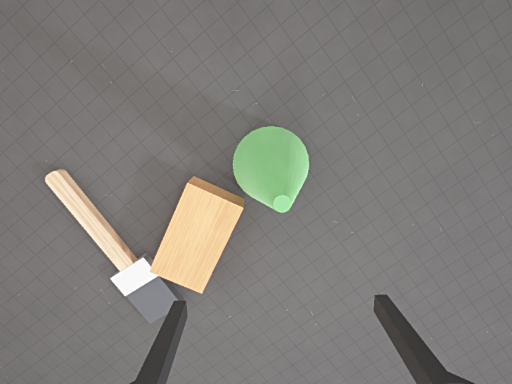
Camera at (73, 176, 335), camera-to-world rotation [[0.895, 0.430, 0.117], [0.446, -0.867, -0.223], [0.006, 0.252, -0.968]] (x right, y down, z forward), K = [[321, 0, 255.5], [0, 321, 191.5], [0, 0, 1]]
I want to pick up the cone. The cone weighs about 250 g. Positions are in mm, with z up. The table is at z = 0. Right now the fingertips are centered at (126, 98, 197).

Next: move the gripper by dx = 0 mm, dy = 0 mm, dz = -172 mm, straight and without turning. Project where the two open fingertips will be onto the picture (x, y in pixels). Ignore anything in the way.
(221, 206) and (312, 203)

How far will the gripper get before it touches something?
About 166 mm

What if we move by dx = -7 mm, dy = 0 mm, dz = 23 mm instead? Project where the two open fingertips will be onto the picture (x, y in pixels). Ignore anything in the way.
(160, 334) and (379, 328)

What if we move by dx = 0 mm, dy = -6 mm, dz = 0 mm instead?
(182, 318) and (367, 313)

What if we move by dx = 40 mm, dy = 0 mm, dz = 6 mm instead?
(259, 347) and (447, 341)

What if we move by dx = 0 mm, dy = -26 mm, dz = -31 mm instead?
(180, 311) and (332, 307)

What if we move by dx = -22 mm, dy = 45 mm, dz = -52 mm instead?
(200, 184) and (351, 180)

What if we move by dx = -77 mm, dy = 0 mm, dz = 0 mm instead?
(34, 244) and (232, 238)

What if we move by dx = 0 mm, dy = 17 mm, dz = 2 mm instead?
(200, 283) and (395, 277)
